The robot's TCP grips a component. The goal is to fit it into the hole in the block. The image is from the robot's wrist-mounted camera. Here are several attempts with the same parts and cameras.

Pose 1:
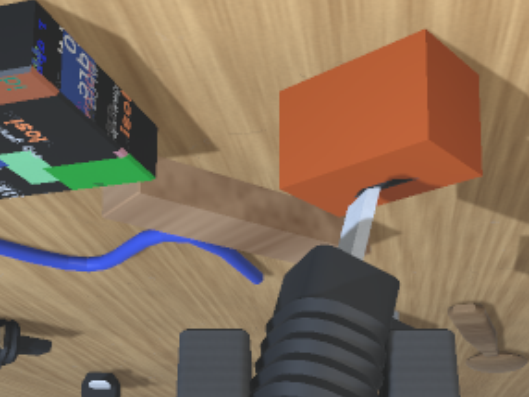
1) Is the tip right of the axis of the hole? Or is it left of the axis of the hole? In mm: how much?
3.5 mm left
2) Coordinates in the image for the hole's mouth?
x=381, y=186
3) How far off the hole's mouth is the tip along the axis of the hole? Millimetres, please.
4.5 mm

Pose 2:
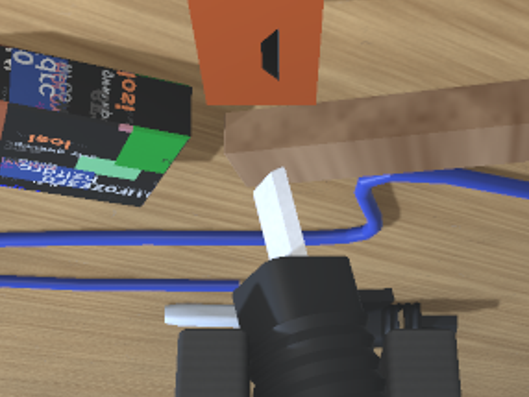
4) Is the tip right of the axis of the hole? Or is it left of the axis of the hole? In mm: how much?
0.7 mm left
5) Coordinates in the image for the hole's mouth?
x=270, y=55
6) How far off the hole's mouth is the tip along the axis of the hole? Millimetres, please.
13.1 mm

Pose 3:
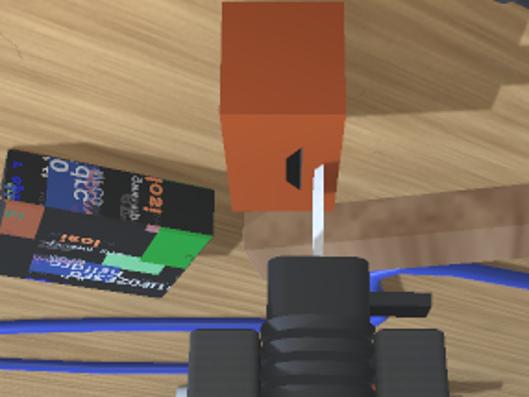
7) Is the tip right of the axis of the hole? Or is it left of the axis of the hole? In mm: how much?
3.8 mm right
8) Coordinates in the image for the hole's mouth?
x=293, y=170
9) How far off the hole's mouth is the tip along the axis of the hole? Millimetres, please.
0.2 mm
